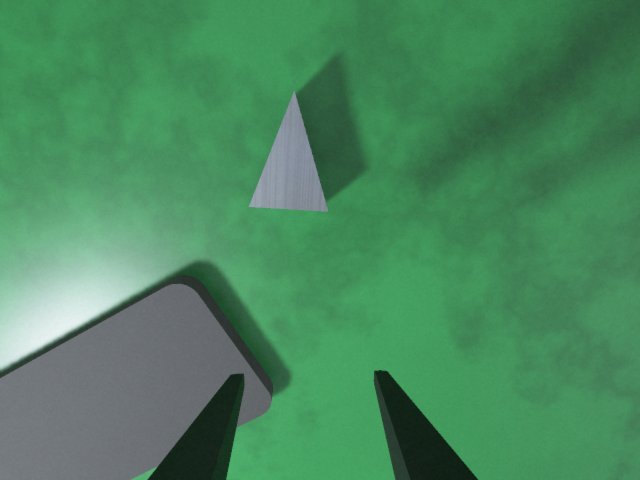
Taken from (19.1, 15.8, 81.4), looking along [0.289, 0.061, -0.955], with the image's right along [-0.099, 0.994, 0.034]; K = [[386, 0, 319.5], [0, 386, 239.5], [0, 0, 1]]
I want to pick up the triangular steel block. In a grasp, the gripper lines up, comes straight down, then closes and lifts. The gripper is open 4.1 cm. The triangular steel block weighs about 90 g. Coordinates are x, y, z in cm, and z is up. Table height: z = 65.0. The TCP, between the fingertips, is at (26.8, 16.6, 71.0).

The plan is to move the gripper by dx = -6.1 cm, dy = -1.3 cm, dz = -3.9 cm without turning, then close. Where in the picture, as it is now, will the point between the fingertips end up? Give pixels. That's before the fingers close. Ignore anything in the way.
(288, 165)

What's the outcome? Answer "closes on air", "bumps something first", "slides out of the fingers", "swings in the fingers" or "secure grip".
closes on air

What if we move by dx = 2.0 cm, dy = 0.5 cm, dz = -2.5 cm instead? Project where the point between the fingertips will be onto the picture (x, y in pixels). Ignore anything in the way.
(317, 381)

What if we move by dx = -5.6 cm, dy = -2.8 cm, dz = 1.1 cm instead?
(216, 204)

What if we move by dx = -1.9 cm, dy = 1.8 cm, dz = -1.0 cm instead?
(370, 313)

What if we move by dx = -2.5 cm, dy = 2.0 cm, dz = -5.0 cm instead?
(362, 256)

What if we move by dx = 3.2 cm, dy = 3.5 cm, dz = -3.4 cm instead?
(383, 395)

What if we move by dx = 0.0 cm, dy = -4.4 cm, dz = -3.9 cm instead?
(202, 309)

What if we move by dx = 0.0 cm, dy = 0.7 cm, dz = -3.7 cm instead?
(325, 320)

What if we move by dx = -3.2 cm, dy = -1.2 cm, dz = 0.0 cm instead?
(277, 279)
